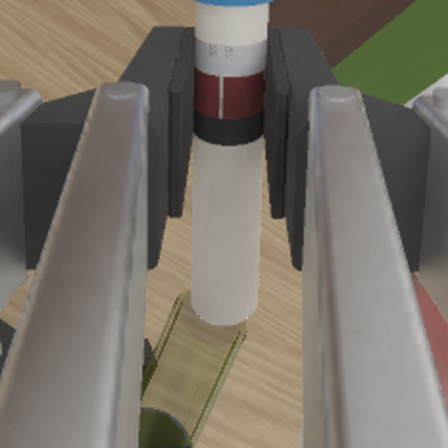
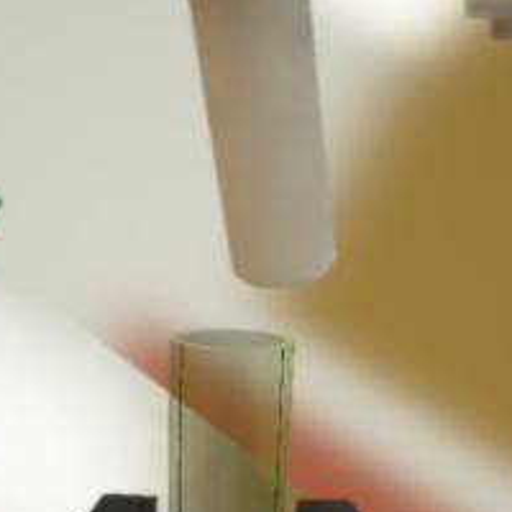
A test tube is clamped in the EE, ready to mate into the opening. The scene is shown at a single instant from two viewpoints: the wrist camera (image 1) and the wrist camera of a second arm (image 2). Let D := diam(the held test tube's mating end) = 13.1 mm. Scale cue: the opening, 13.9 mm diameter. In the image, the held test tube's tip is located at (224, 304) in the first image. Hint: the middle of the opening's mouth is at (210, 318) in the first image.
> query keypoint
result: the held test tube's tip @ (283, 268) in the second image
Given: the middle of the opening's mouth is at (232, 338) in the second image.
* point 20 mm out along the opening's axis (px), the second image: (237, 184)
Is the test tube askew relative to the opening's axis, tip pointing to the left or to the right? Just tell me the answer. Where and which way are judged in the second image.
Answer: right
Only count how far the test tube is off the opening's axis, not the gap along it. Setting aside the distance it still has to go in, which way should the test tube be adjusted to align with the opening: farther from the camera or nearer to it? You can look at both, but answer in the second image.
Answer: Farther
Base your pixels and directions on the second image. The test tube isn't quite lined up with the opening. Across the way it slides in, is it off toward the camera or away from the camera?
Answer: toward
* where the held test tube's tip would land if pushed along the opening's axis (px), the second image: (280, 345)
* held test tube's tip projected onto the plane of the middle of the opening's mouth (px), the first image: (206, 344)
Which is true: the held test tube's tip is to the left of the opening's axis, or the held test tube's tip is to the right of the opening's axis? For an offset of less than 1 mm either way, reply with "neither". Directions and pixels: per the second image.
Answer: right
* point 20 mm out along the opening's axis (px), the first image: (245, 239)
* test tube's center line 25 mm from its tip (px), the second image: (257, 60)
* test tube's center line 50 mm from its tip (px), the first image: (230, 63)
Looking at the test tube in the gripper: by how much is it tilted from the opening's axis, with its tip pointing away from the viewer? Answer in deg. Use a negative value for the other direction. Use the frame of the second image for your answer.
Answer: 18
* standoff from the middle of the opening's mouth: 9.9 mm
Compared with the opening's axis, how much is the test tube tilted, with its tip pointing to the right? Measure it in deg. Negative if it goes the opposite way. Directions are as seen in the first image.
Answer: 20
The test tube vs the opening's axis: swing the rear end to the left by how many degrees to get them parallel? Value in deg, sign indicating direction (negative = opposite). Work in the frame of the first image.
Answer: -20
